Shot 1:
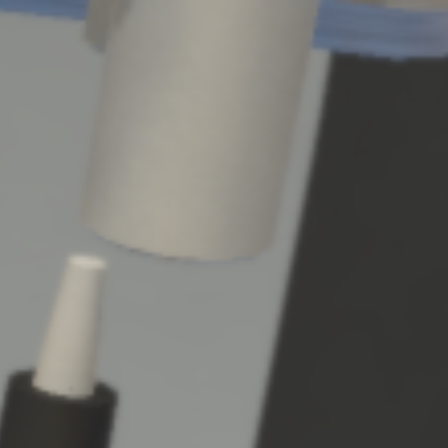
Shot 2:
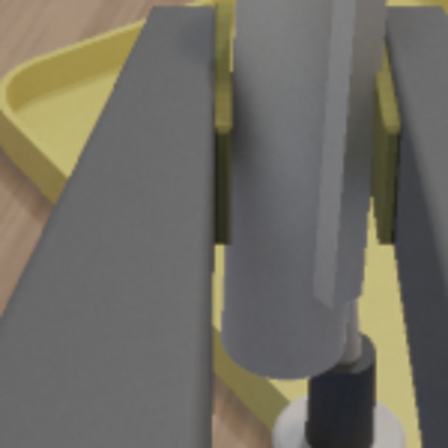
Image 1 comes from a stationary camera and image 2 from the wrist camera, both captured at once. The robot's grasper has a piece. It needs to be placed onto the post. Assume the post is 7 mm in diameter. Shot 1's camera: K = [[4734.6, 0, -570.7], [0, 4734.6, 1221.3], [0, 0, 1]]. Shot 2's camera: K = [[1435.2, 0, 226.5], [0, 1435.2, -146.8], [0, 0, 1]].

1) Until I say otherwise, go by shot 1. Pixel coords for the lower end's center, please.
[175, 231]

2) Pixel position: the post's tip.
[87, 262]

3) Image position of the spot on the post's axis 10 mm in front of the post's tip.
[121, 83]

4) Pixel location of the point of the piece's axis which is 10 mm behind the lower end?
[205, 59]

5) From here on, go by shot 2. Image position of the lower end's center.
[282, 339]

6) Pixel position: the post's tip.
[345, 290]

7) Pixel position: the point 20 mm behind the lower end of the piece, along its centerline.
[294, 146]

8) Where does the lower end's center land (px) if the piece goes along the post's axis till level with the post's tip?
[282, 344]

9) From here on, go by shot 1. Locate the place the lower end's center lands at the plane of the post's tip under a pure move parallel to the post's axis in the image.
[173, 240]

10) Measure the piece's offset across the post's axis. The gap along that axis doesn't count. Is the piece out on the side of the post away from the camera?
Yes

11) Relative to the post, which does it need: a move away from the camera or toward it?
toward

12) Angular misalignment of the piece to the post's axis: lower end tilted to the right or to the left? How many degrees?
1° right

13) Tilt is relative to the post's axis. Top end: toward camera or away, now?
toward

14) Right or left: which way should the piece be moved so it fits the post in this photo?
left

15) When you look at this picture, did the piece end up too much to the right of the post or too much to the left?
right

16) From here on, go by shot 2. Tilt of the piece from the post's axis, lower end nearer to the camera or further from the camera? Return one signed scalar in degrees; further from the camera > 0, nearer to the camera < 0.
-4

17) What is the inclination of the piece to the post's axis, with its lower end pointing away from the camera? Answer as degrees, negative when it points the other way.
-4
